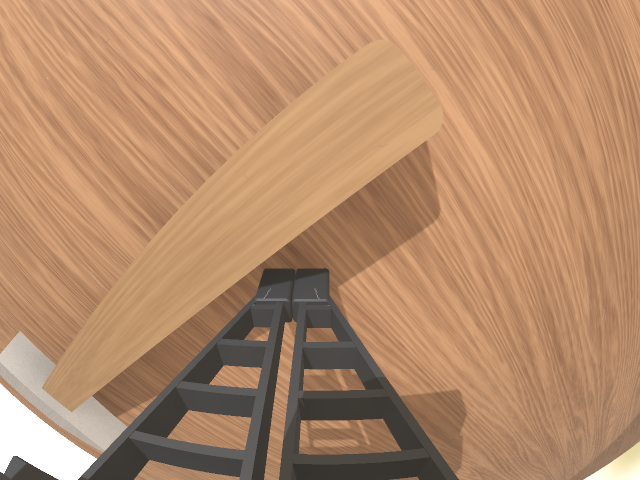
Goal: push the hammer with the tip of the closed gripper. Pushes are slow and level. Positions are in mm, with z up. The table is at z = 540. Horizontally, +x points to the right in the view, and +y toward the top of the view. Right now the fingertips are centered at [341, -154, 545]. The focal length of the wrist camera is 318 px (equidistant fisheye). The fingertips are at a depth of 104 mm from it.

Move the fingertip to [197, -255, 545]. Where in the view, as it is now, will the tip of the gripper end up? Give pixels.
[88, 394]

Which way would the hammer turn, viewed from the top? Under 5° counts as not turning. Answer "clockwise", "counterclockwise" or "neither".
neither
